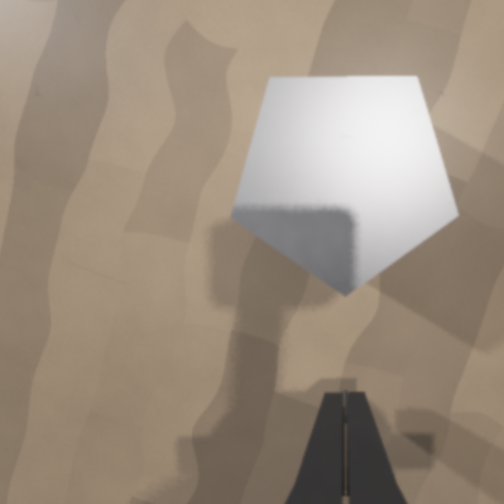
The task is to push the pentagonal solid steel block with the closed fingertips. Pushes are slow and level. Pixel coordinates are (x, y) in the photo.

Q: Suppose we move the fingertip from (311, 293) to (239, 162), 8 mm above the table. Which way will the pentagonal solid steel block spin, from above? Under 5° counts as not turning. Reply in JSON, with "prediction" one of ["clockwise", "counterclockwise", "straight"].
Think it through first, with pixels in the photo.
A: In the photo, it goes mostly up.
The center of mass is at (344, 180).
The push's line passes left of the center of mass.
Pushing up, left of the center of mass, turns it clockwise.
Answer: {"prediction": "clockwise"}
